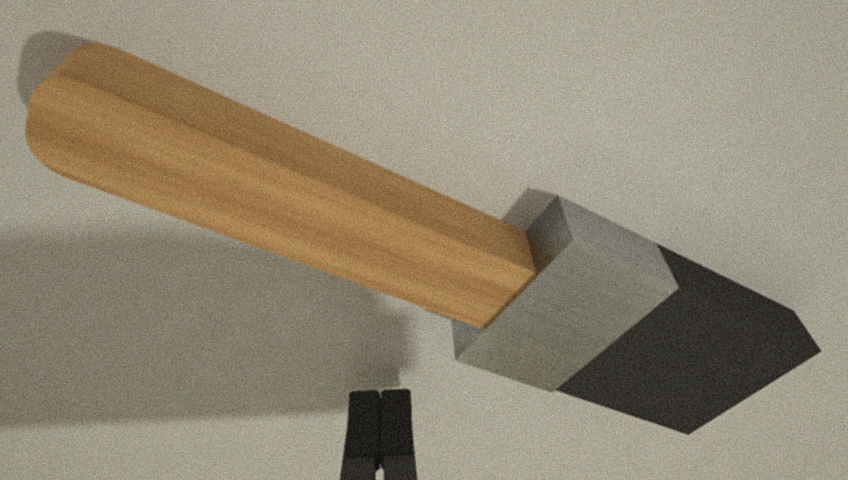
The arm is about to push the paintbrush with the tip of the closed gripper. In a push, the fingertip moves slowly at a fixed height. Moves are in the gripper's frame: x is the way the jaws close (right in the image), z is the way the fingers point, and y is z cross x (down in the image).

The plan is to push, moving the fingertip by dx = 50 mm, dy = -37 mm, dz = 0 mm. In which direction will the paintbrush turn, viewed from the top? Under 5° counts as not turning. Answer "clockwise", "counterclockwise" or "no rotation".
counterclockwise
